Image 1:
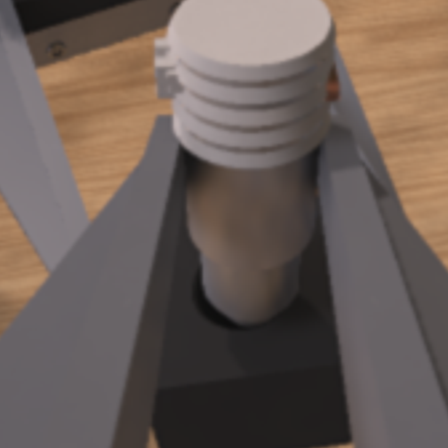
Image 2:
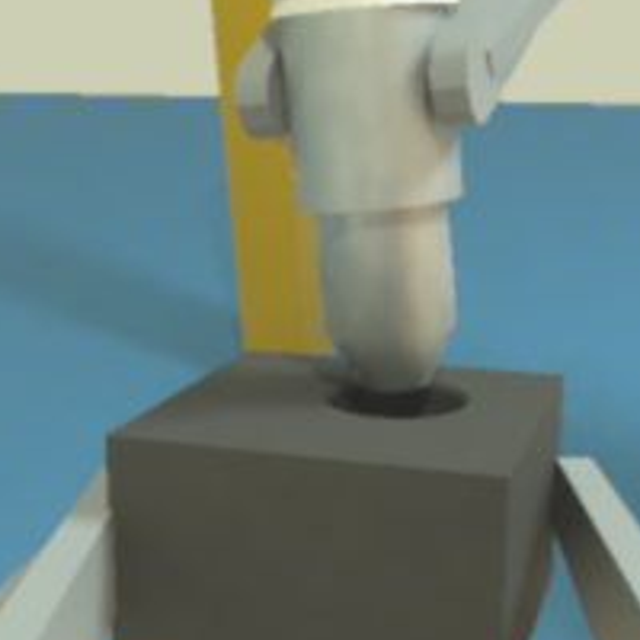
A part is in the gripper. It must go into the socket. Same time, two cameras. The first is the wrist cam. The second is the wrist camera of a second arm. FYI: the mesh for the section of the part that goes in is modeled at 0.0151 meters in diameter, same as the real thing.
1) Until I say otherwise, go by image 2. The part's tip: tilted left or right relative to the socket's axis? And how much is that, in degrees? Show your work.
Tip at (395, 382)
30 mm back along its center line: (373, 122)
If it were straight, that would be at (399, 122)
The difference has a component of 26.8 px left
At about 8.97 px/mm, that's 26.8 / 8.97 = 3.0 mm
Its back end leans asin(3.0 / 30) = 6° that way, so its tip points right
Answer: 6 degrees right
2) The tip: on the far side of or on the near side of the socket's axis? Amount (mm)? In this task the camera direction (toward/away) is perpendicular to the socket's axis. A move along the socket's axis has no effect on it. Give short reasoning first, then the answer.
Image 2: tip at (395, 382), socket at (396, 397)
Image 1: tip at (251, 304), socket at (242, 286)
Let g be the gap along the axis, d the offset away from image 2's camera, and s the offset to the right in image 2
s ≈ -0.1 mm
In image 2 it looks 1.7 mm out along the axis: 0.96 g + 0.27 d = 1.7
In image 1 it looks -3.1 mm out along the axis: 0.58 g - 0.8 d - 0.15 s = -3.1
Solving: g = 0.6 mm, d = 4.3 mm
Answer: 4.3 mm to the far side
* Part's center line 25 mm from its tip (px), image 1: (251, 201)
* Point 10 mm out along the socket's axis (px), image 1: (235, 248)
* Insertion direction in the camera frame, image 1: [0.07, 0.76, 0.64]
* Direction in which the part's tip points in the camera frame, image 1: [-0.03, 0.78, 0.63]
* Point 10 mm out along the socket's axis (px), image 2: (398, 310)
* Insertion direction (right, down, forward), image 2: [-0.01, 0.98, 0.21]
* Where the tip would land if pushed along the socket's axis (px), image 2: (395, 387)
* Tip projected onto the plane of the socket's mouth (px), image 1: (251, 306)
